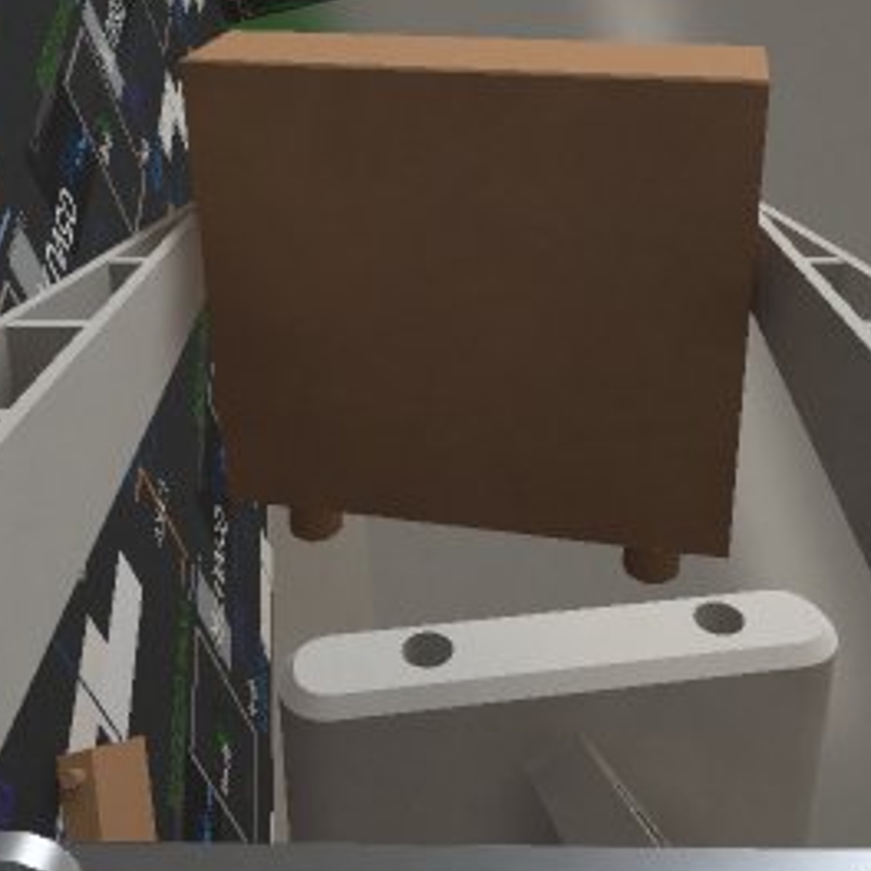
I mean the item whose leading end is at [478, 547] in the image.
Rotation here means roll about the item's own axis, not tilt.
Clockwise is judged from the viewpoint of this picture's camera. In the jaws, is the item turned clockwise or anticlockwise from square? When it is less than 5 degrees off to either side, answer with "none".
Clockwise

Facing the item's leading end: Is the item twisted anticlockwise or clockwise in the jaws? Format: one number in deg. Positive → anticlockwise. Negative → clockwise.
11

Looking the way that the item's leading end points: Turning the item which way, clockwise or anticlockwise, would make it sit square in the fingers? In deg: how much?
11 degrees anticlockwise
